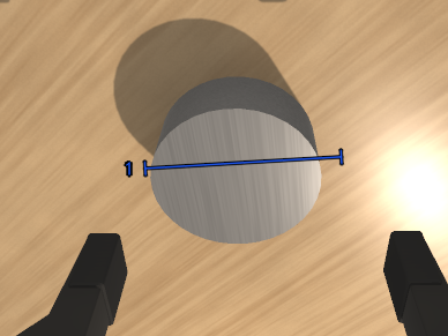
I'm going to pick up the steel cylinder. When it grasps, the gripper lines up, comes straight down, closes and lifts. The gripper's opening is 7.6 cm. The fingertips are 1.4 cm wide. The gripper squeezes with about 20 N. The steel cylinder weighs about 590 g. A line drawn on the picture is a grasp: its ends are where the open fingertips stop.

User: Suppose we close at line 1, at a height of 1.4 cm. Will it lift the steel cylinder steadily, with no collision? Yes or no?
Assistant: Yes
